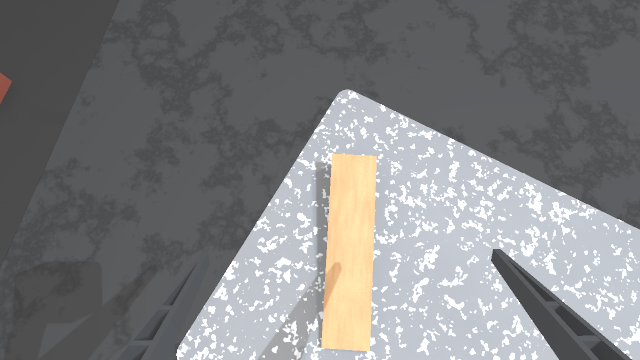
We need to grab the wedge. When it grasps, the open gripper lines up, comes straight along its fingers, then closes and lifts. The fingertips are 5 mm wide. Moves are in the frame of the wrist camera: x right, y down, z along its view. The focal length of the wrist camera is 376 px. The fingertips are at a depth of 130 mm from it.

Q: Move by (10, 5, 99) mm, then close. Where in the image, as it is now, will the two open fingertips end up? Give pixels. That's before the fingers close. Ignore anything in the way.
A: (273, 232) and (434, 230)

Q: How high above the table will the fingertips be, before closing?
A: 13 mm

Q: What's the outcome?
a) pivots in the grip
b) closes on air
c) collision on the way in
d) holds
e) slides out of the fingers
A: d

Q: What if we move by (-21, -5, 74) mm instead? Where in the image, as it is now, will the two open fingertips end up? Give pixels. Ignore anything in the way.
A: (210, 220) and (391, 218)

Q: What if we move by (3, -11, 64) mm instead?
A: (251, 210) and (441, 208)

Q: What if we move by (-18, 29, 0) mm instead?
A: (157, 342) and (440, 339)

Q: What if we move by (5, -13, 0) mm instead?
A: (222, 220) and (505, 216)
